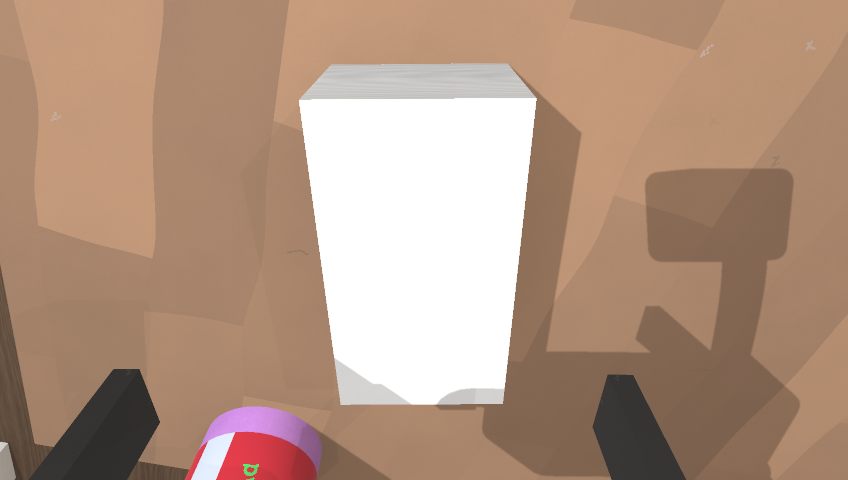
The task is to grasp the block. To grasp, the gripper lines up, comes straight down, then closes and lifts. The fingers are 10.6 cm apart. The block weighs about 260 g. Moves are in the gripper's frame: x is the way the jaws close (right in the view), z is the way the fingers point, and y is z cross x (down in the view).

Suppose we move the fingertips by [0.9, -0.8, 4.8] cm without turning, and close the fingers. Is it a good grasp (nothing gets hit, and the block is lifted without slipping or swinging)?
Yes.

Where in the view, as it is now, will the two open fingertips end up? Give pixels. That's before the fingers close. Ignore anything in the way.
[250, 257] and [584, 262]

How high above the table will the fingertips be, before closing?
3.7 cm

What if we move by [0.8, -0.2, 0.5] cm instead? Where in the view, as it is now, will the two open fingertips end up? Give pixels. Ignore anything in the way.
[192, 373] and [624, 378]

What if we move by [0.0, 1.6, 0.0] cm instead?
[170, 436] and [585, 440]
